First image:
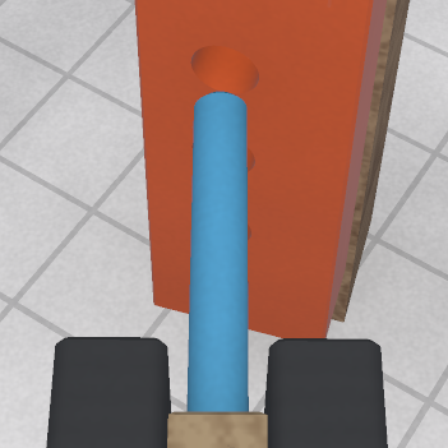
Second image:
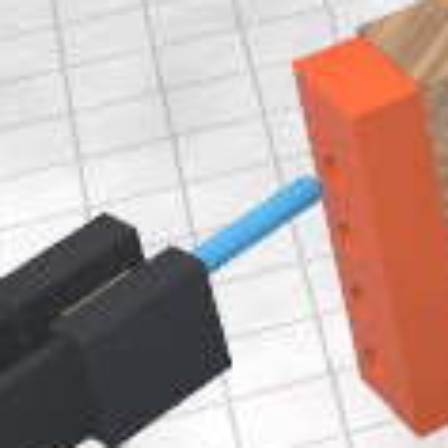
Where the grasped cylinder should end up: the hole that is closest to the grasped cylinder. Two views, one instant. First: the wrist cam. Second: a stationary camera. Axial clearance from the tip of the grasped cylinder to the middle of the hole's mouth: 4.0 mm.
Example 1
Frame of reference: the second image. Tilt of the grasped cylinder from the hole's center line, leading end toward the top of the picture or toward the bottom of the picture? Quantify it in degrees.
10 deg up

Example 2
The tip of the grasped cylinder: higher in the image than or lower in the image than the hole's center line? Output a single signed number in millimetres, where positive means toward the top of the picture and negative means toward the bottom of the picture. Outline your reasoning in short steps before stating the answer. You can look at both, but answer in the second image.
Leading end at [314, 185], hole at [333, 173]
Gap along the axis ≈ 4.0 mm
Pushed straight in, it lands at [335, 176]
Its miss has a component of 3.2 px toward the bottom of the picture
Scale that way ≈ 5.68 px/mm
Offset = 3.2 / 5.68 = 0.6 mm
Answer: -0.6

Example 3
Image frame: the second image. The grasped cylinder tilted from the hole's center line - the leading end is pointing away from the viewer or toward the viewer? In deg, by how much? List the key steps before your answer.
If it were straight, the grasped cylinder would be seen about 75° from end-on
It's seen about 63° from end-on
Its rear end leans 75 - 63 = 12° toward the viewer, so its leading end points away from the viewer
Answer: 12 deg away
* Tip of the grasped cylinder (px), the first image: [220, 102]
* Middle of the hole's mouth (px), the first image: [224, 70]
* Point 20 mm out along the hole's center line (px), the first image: [164, 229]
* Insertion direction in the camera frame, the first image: [0.27, -0.77, 0.58]
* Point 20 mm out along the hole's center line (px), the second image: [225, 220]
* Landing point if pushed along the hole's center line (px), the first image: [231, 72]

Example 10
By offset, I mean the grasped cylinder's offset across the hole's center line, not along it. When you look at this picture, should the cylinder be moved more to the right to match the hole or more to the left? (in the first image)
left

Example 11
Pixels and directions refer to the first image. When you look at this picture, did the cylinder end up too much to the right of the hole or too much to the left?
right

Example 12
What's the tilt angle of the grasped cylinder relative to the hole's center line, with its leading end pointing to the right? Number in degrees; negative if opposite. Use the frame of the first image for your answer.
-16
